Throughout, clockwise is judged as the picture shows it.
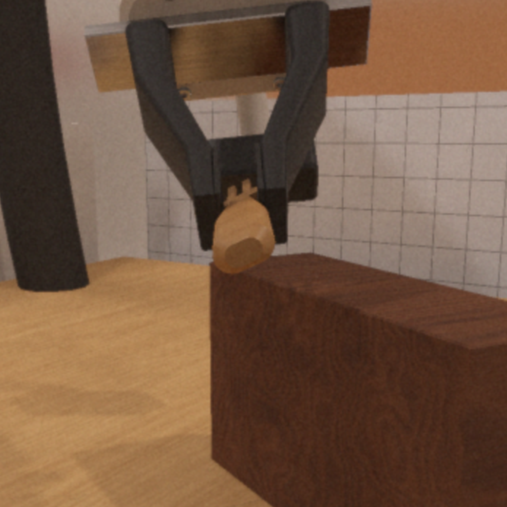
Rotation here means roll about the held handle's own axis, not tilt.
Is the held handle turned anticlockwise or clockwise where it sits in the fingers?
Anticlockwise
